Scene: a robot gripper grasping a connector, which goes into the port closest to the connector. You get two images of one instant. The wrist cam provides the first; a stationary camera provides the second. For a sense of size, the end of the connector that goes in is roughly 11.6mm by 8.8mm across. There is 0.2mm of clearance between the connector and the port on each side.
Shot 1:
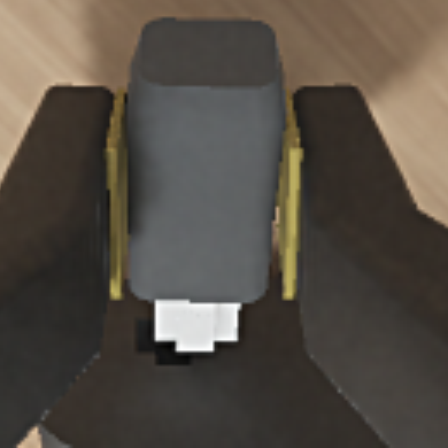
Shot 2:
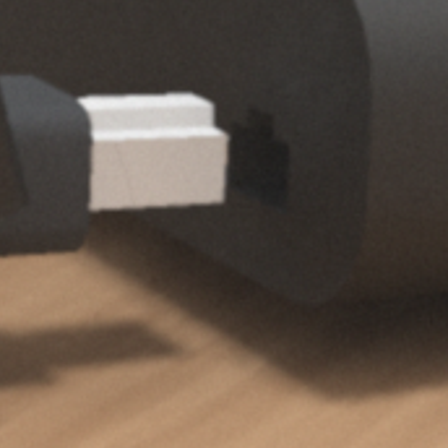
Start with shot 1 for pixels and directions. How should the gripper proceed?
Shift the connector 3.1 mm left and 1.0 mm away from the camera. Then push it straight in.
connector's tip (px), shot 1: [195, 323]
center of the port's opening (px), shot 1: [174, 335]
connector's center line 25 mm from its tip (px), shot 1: [200, 220]
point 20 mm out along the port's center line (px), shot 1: [171, 257]
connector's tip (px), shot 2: [201, 154]
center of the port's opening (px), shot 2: [258, 167]
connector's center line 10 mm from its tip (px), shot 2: [106, 159]
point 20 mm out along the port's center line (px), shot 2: [69, 182]
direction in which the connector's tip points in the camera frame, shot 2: [0.89, -0.04, 0.46]
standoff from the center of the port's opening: 4.7 mm
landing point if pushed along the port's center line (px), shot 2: [243, 151]
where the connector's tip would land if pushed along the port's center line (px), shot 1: [195, 340]

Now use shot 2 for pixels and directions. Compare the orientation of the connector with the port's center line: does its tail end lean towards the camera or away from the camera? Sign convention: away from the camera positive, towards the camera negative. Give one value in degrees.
2
